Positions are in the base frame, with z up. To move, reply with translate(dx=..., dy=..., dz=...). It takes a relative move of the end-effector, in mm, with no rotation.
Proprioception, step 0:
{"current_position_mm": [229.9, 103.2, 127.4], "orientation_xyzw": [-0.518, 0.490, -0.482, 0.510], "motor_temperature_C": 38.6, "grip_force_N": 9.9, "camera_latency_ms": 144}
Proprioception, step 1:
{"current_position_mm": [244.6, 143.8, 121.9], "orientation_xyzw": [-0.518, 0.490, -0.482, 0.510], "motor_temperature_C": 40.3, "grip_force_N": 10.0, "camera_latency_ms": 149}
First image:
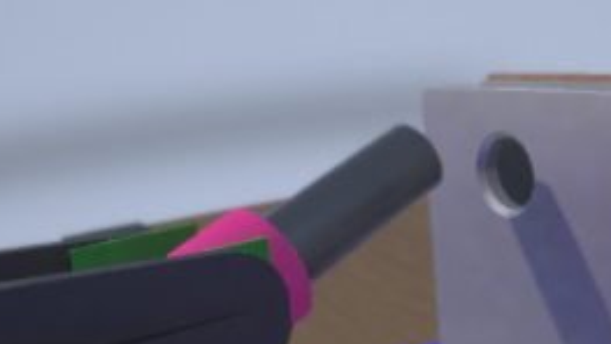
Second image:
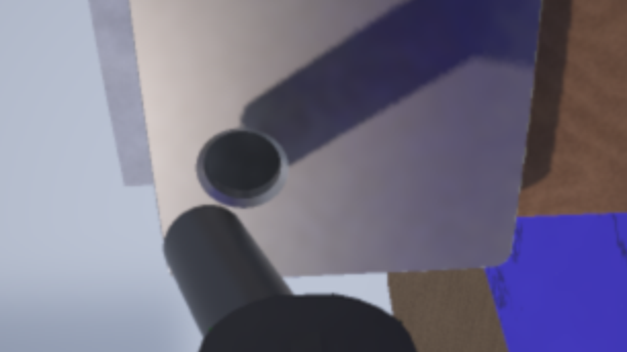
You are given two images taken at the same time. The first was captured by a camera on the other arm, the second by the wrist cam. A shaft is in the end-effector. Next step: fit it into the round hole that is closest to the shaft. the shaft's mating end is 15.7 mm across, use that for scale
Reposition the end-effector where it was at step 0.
translate(dx=-14.7, dy=-40.6, dz=5.5)
